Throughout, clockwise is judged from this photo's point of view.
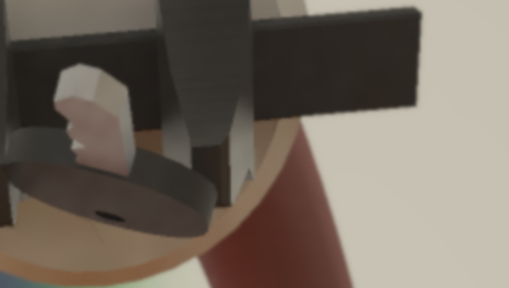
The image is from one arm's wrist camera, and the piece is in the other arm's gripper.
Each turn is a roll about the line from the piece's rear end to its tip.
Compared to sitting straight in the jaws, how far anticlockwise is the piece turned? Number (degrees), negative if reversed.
-20.2
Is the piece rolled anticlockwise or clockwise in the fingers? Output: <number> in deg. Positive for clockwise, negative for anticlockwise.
+20.2
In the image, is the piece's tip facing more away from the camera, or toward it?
toward
